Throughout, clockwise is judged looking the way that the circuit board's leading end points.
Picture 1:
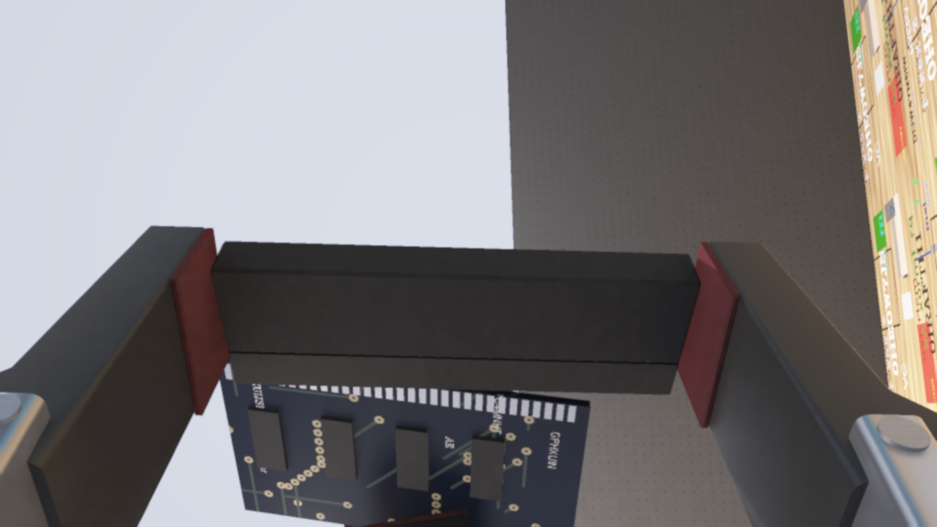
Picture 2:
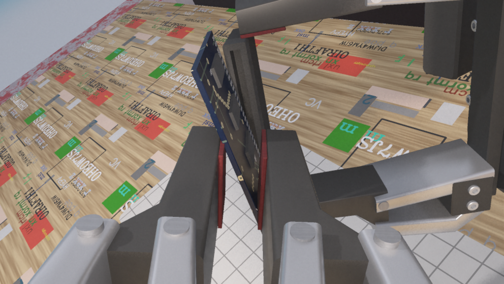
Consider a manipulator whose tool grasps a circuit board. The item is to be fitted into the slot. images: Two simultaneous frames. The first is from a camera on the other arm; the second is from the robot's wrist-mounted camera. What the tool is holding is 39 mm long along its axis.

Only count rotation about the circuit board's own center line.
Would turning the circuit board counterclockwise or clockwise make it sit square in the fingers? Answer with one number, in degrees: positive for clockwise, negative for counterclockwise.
22

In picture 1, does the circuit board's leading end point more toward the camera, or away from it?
Toward

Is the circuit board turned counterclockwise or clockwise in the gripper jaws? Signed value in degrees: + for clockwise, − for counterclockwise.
-22
